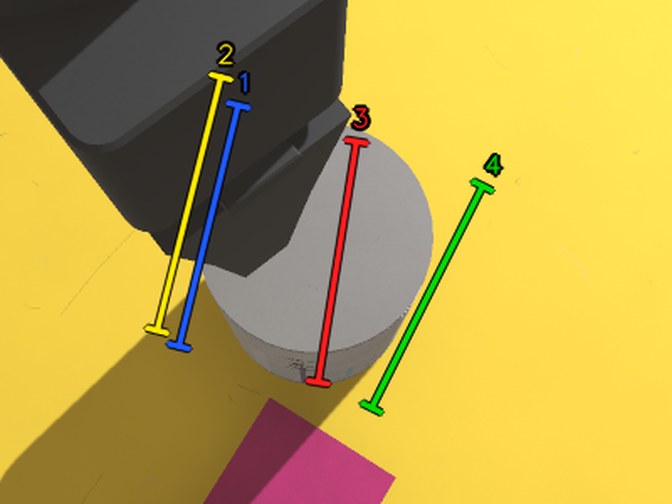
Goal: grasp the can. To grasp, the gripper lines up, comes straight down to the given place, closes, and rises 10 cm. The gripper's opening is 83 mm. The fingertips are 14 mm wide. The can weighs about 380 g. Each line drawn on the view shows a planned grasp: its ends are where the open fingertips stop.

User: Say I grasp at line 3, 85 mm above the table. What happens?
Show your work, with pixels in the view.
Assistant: Open fingertips: (318, 382) and (356, 141)
Way in: clear.
The fingers overlap it by 25 mm from their tips.
Width at the pads: 73 mm
Once gripped, the pads press on it head-on.
Weight: about 380 g
Center of mass: (315, 267), 8 mm horizontally from the middle of where it's gripped
The pads can hold that.
Answer: It's held firmly, and lifts cleanly.
